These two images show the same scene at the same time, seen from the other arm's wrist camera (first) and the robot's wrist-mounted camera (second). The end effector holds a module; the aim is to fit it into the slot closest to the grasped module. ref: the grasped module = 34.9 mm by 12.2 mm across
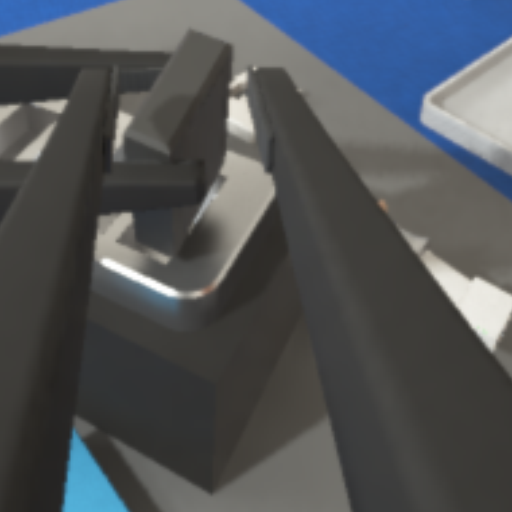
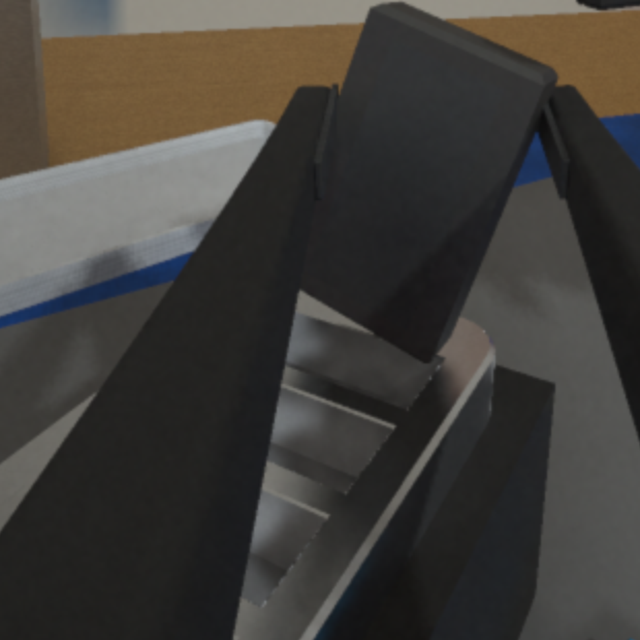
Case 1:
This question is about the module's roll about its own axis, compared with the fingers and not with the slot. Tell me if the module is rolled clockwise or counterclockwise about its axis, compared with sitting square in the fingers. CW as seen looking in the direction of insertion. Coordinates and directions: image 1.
clockwise
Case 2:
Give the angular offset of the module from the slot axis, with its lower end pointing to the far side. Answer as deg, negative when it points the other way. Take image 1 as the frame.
+17
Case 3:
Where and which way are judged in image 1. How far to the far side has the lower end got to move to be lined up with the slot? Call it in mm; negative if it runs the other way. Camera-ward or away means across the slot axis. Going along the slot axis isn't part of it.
+5
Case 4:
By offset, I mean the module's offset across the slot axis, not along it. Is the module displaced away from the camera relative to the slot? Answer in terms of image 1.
No
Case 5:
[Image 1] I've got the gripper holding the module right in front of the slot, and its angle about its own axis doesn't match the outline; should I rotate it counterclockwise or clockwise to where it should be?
Rotate it 3° clockwise.
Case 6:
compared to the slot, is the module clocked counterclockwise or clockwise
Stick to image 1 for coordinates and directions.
counterclockwise
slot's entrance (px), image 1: [174, 208]
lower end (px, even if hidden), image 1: [182, 202]
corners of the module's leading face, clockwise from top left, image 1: [191, 153], [219, 165], [172, 255], [142, 241]
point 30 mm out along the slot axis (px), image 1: [173, 132]
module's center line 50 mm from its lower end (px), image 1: [180, 107]
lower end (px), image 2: [361, 311]
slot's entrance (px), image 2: [336, 351]
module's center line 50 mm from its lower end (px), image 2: [448, 83]
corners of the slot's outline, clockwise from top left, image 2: [229, 344], [277, 304], [443, 358], [406, 408]
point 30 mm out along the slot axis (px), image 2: [338, 211]
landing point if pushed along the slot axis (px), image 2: [360, 344]
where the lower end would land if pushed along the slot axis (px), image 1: [182, 219]
